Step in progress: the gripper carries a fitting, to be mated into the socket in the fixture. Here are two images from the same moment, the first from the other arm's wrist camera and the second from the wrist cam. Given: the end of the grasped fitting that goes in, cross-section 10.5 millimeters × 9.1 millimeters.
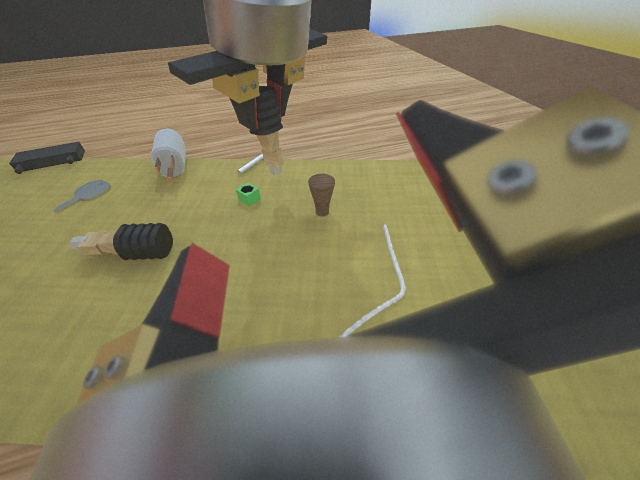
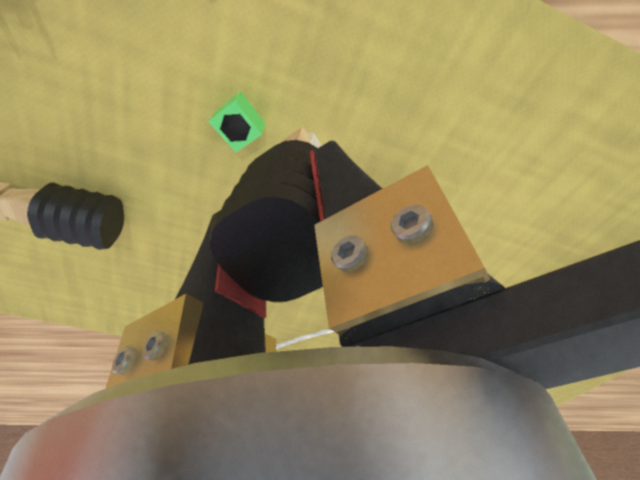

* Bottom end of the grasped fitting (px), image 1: (276, 172)
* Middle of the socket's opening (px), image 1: (247, 189)
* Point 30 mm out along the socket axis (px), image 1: (239, 158)
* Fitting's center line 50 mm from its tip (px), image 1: (262, 112)
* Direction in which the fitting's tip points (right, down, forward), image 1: [0.12, 0.76, 0.64]
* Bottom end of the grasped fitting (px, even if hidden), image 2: (307, 145)
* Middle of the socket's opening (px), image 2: (235, 128)
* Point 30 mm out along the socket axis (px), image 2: (216, 165)
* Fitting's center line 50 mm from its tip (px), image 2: (286, 215)
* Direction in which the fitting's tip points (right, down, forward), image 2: [0.08, -0.55, 0.83]
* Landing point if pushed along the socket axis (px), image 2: (308, 131)
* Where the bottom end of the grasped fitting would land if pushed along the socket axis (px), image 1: (278, 184)
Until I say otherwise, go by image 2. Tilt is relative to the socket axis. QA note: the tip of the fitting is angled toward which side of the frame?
Right
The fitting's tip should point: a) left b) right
a
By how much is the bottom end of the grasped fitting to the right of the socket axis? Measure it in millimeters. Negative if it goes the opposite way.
26.5
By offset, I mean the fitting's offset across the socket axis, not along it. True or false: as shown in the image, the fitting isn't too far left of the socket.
True
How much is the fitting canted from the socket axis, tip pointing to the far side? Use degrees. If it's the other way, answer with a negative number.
5.2
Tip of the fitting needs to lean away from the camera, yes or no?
No
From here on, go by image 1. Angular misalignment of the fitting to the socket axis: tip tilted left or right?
Right
